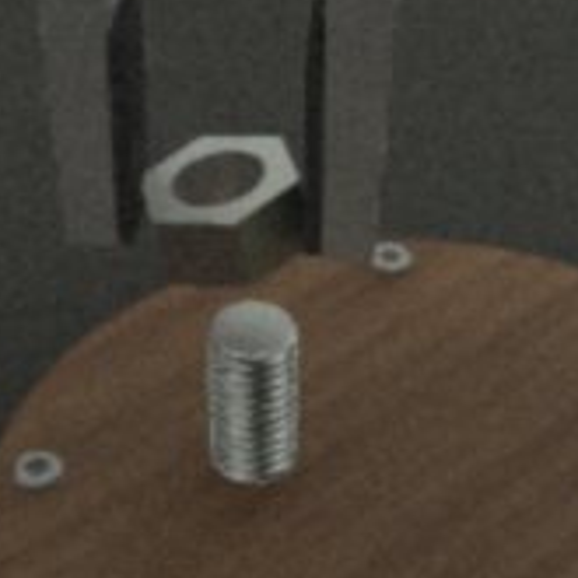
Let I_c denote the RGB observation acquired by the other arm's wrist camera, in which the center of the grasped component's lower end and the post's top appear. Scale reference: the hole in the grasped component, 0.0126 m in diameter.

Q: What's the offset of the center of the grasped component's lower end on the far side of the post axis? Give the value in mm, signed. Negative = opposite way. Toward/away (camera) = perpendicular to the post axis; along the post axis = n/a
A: 4.2
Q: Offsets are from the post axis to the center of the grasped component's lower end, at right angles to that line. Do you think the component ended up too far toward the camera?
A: No
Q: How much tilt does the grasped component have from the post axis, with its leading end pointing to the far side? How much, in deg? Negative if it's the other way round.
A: -1.9
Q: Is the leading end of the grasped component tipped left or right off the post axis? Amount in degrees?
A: right, 11.3°
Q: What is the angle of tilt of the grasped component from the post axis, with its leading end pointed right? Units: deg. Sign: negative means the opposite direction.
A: 11.3
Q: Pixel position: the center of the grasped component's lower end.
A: (234, 242)
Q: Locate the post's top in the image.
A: (252, 327)
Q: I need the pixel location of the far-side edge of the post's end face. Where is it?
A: (251, 300)
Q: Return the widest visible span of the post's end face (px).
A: 87 px
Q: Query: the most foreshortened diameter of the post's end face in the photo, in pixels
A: 56 px
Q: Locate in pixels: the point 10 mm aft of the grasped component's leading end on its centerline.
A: (218, 179)
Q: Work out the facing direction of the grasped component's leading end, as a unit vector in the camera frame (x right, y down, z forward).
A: [0.21, 0.85, 0.48]
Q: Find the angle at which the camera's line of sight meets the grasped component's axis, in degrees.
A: 55.8°
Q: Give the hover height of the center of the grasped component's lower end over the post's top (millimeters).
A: 10.9 mm
